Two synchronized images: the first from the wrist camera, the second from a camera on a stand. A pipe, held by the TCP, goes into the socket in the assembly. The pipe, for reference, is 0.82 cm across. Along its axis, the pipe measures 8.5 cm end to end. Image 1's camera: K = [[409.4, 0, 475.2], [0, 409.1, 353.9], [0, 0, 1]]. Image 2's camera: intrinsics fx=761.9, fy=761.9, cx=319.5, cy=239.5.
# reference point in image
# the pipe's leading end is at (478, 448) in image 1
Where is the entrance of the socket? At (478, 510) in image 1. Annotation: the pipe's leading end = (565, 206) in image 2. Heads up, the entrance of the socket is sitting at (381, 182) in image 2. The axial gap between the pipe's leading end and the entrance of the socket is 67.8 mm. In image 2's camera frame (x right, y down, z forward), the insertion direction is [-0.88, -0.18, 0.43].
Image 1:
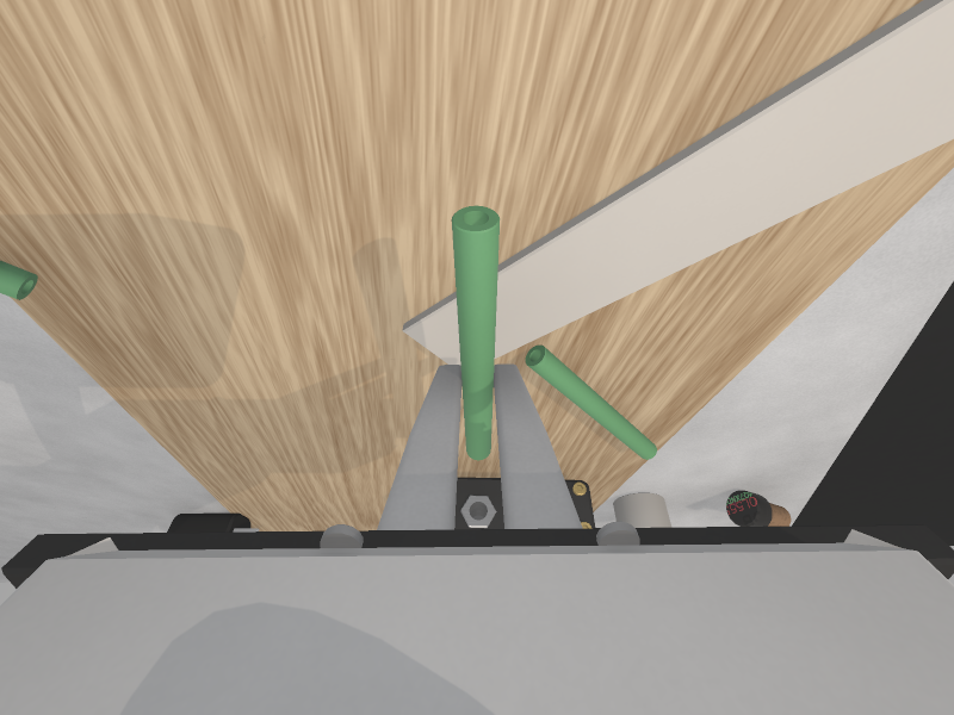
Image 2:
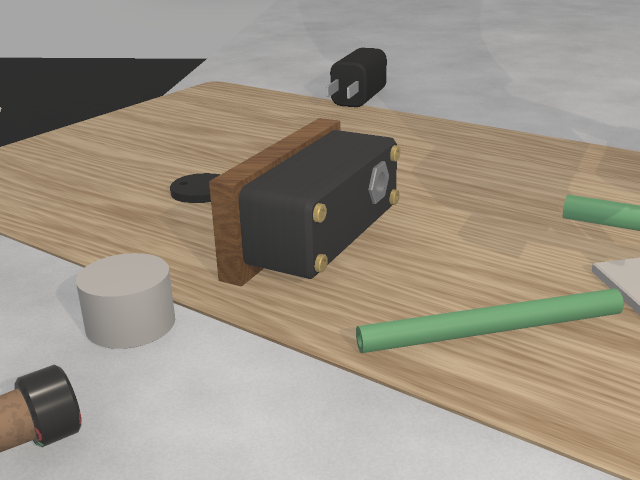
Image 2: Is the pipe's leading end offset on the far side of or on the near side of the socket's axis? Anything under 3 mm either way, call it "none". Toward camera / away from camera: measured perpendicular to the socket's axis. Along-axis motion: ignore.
none
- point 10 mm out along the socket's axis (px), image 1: (478, 503)
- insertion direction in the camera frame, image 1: [0.01, 0.64, 0.77]
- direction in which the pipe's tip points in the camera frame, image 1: [0.01, 0.64, 0.77]
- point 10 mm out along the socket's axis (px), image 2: (405, 186)
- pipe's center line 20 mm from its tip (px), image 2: (628, 216)
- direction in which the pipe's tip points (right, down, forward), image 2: [-0.88, -0.18, 0.43]
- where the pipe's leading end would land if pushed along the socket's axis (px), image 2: (380, 176)
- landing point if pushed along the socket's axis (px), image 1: (479, 516)
